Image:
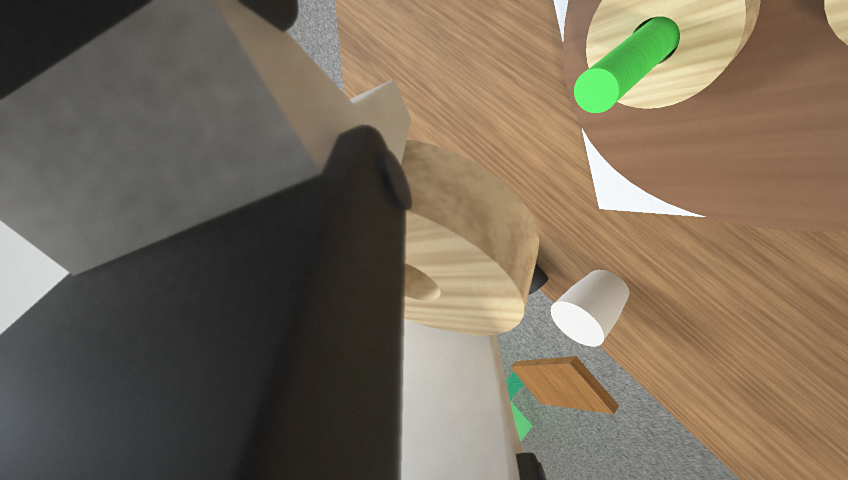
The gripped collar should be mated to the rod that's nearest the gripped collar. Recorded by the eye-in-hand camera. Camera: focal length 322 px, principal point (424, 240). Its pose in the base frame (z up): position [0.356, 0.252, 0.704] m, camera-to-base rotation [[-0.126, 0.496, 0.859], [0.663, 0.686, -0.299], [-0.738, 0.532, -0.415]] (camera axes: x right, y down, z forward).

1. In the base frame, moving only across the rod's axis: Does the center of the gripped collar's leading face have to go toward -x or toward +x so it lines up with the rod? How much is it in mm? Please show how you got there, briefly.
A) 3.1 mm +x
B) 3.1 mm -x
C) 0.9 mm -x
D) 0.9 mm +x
Move toward the bottom of the picture ≈ 1.1 mm, along [0.31, 0.95, -0.08]
Move further from the camera ≈ -1.3 mm, along [0.95, -0.31, -0.04]
x: 1.1 × 0.31 + -1.3 × 0.95 = -0.9 mm
Final answer: C
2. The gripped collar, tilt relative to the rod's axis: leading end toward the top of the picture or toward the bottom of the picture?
up
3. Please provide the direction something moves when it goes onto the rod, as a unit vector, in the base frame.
[-0.06, -0.06, -1.00]
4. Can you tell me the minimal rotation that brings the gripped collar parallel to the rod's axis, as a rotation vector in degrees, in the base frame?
[23, 4, -2]
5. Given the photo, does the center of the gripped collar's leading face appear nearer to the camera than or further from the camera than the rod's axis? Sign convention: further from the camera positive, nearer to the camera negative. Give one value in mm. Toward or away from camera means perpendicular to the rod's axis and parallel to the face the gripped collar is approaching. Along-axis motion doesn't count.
1.3
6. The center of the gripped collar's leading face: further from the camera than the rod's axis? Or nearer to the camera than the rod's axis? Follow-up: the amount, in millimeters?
1.3 mm further
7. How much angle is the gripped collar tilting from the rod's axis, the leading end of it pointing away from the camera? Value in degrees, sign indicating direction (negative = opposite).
11
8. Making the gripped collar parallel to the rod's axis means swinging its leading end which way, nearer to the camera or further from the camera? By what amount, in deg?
11° nearer
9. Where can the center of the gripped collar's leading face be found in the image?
(429, 226)
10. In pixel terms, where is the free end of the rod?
(595, 91)
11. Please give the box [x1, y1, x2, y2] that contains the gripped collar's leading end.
[333, 137, 539, 283]
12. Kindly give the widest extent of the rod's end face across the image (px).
45
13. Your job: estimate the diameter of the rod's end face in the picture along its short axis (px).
44
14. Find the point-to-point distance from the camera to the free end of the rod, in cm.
11.7 cm
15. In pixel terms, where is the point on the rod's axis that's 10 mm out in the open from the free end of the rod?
(577, 106)
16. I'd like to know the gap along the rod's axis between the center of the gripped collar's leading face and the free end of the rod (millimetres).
69.1
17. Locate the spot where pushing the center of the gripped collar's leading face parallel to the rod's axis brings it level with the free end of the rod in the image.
(589, 91)
